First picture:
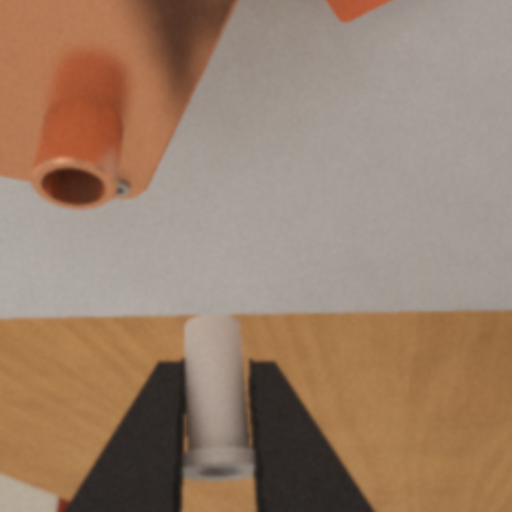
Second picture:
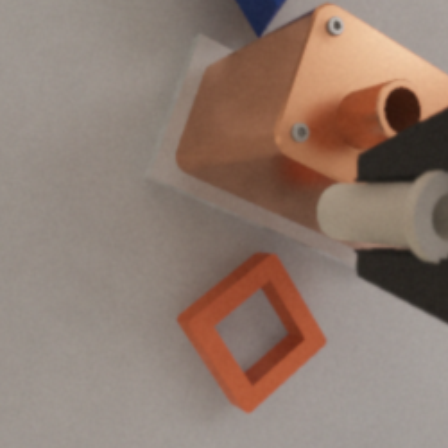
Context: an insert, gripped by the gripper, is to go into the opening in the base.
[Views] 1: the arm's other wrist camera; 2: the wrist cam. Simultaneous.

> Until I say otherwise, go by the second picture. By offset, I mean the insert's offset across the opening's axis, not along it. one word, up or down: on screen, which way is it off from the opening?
down
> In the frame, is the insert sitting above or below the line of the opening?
Below
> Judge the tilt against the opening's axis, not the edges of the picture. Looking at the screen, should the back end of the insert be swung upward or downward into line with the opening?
upward
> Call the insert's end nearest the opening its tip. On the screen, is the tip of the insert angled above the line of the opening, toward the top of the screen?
Yes
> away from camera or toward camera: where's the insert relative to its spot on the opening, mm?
toward camera, 28 mm
